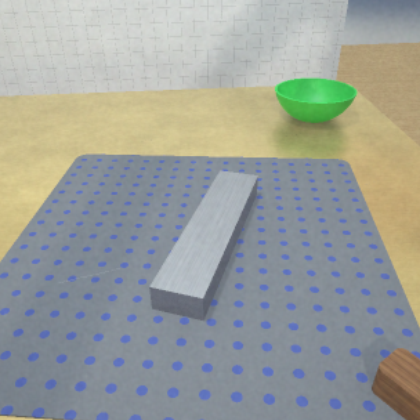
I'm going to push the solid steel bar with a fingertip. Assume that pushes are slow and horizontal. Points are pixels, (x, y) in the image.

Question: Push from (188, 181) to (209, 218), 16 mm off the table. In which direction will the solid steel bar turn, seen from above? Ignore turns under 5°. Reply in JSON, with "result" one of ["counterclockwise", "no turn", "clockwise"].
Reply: {"result": "clockwise"}
